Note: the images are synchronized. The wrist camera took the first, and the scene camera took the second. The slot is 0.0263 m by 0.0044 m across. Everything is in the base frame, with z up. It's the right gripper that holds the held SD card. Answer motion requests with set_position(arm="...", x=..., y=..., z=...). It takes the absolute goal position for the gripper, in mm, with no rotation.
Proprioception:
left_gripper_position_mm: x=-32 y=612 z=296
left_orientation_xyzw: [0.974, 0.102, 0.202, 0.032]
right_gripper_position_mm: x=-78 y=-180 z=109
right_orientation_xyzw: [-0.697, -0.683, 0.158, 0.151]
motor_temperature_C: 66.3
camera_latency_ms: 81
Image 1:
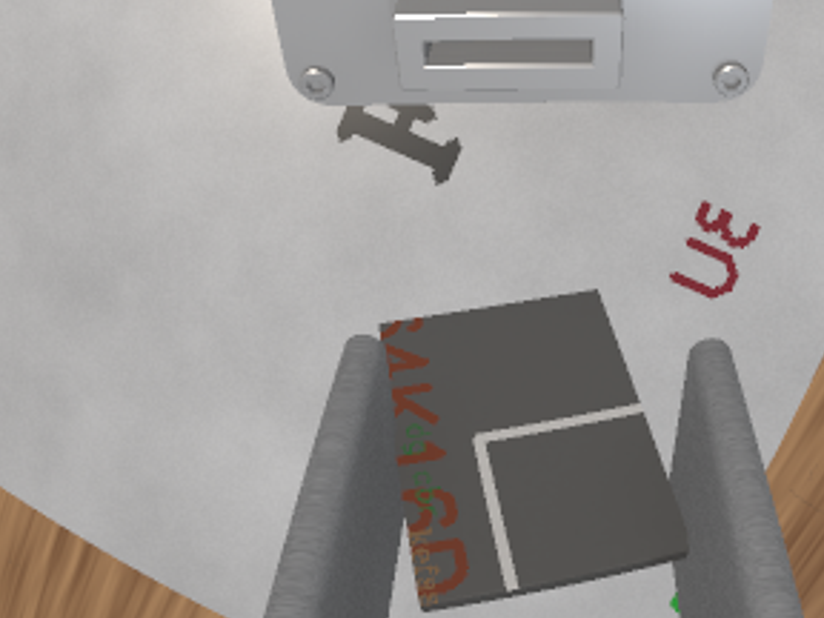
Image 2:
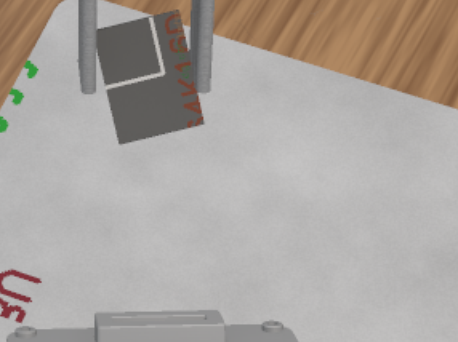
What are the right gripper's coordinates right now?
x=-78 y=-180 z=109
